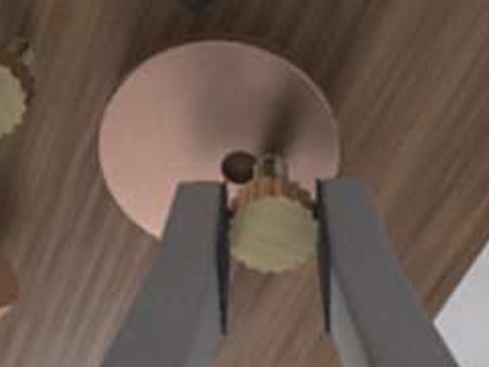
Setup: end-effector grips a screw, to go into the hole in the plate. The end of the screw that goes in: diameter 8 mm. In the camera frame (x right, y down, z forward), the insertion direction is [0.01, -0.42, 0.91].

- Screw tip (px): (271, 168)
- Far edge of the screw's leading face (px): (270, 182)
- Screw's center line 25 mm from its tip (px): (273, 228)
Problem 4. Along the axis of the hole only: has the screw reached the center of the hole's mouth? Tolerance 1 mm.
Yes
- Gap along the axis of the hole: 0 mm
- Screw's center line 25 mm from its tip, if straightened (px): (272, 228)
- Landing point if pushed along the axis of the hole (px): (271, 167)
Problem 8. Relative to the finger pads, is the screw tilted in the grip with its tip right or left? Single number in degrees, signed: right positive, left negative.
0
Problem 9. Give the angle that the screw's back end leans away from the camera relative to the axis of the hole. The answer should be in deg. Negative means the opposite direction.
0
